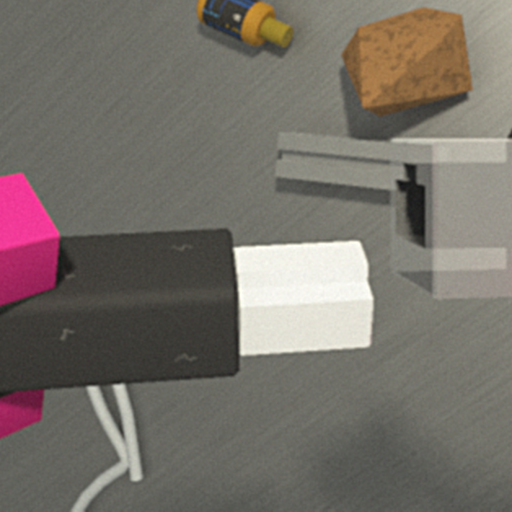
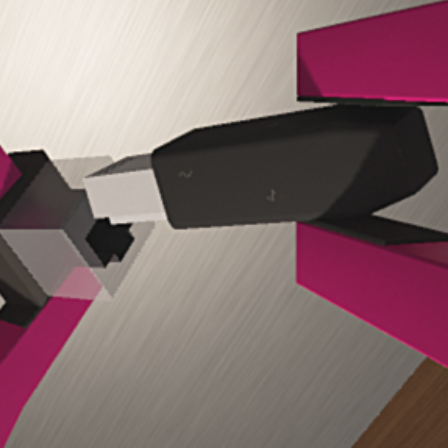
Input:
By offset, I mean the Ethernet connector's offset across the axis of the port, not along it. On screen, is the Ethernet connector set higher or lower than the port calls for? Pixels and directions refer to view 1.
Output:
lower
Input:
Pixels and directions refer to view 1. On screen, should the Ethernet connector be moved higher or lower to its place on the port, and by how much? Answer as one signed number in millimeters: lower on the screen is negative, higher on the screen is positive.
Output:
+9.3 mm
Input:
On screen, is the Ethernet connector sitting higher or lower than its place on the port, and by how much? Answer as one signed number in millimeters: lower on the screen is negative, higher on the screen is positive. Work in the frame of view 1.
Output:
-9.3 mm
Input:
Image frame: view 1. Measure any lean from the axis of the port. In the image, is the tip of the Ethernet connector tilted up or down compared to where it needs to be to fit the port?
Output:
up
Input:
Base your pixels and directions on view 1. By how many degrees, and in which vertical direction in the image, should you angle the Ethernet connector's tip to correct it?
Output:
2° down
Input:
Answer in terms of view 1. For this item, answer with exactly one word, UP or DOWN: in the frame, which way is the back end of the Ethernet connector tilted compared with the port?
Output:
DOWN
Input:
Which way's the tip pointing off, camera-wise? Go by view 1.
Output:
Toward the camera.
